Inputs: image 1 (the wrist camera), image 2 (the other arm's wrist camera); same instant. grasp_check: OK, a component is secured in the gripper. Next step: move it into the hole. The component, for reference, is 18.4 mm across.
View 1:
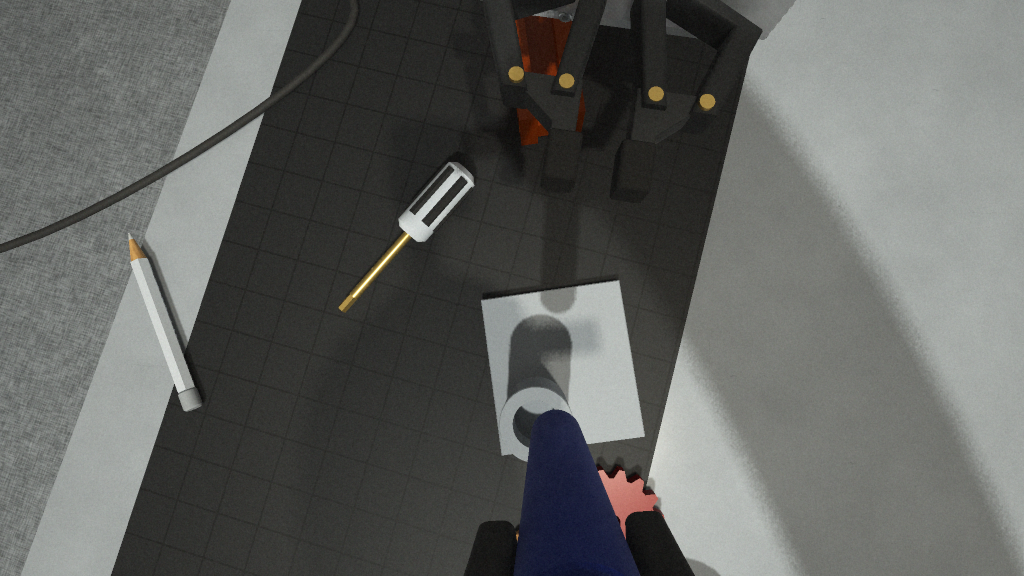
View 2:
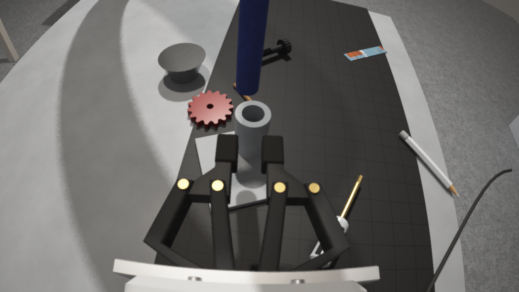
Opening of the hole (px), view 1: [536, 424]
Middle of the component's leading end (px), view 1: [556, 435]
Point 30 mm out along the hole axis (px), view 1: [535, 439]
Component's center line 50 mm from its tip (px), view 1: [561, 472]
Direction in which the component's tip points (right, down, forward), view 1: [0.06, 0.11, 0.99]
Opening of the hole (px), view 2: [253, 113]
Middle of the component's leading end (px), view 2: [247, 87]
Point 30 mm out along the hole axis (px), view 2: [255, 88]
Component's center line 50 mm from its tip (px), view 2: [251, 34]
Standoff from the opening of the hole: 33.9 mm
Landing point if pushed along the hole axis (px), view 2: [245, 115]
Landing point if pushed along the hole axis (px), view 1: [553, 419]
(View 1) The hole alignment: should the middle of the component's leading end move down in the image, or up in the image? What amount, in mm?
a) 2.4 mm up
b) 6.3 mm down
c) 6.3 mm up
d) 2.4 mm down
d
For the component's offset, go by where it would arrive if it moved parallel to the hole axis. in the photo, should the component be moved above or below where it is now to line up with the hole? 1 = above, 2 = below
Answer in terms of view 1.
2
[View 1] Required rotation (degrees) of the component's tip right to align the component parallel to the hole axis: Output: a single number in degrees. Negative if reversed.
0
